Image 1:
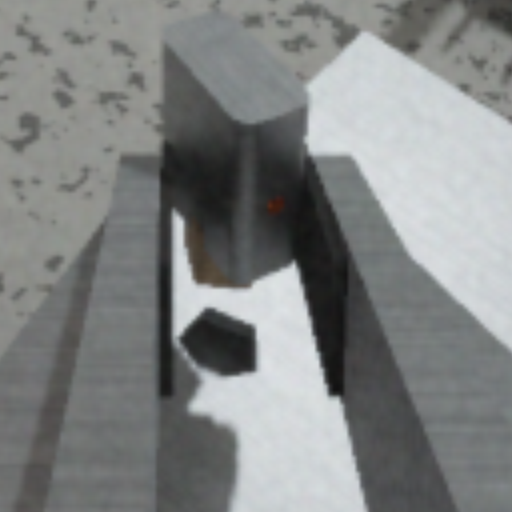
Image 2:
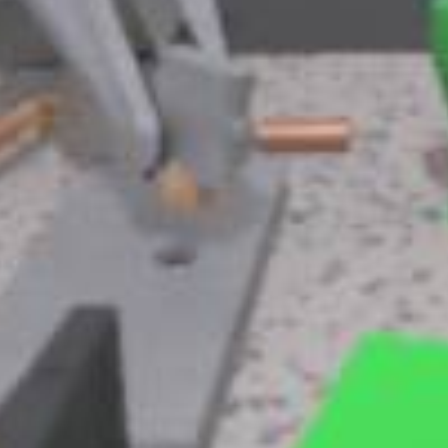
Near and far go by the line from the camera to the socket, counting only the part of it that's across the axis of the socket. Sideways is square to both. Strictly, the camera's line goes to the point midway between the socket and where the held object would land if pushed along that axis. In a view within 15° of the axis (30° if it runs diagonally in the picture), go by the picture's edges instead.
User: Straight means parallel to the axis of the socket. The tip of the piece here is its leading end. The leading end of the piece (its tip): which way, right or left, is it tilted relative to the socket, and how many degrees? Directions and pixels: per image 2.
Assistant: Left, 14°
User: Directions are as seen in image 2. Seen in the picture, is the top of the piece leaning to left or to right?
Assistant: right
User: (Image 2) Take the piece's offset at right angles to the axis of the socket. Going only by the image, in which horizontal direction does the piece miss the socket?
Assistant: Rightward
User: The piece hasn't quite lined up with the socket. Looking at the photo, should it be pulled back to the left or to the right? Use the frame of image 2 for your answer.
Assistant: It should be pulled back to the left.
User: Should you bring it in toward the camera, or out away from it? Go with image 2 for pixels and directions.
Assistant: Out away from it
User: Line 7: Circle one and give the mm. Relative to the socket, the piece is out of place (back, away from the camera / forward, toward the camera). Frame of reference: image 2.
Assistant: Forward, toward the camera, 1.9 mm
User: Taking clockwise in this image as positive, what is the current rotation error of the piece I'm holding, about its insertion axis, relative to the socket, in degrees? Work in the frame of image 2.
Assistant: +26°
